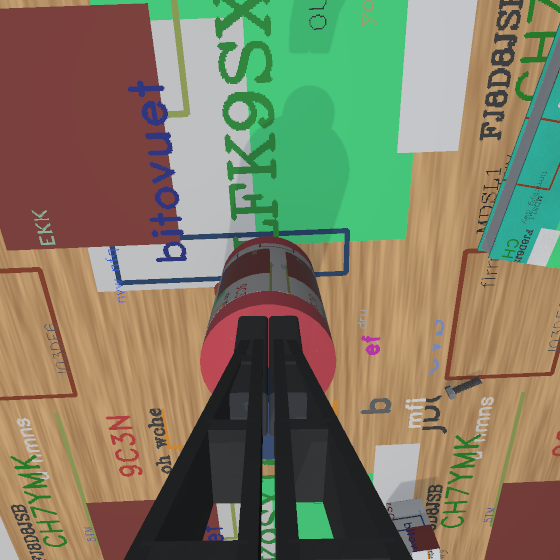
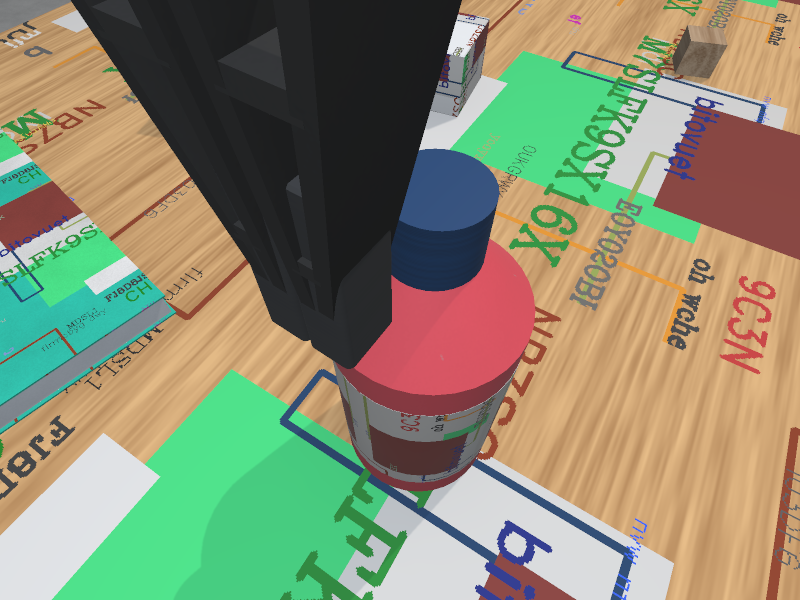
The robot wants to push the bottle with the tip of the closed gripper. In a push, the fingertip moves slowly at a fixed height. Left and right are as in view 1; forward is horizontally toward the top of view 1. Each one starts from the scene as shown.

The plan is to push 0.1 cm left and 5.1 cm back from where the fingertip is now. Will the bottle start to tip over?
Yes.

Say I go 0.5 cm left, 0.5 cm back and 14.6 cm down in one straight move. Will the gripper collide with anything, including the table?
Yes

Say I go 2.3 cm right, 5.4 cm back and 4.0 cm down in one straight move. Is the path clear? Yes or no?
No

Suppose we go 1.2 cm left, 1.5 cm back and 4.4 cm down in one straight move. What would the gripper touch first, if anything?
The bottle
